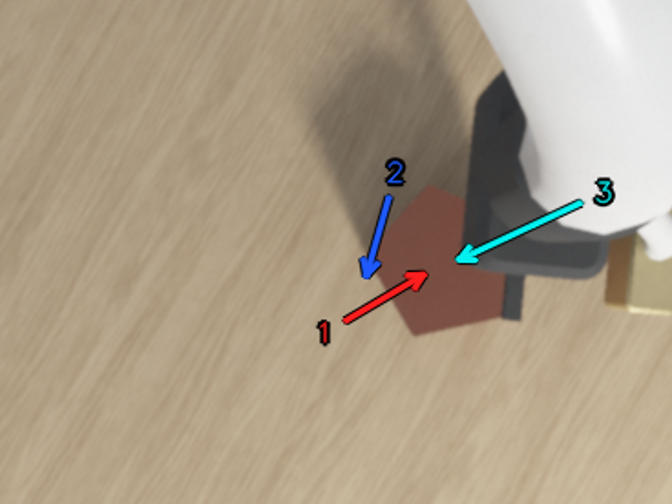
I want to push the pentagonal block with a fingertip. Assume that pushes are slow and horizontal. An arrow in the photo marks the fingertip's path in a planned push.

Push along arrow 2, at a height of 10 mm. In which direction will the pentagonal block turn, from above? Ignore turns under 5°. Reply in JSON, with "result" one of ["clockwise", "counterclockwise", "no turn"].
{"result": "counterclockwise"}
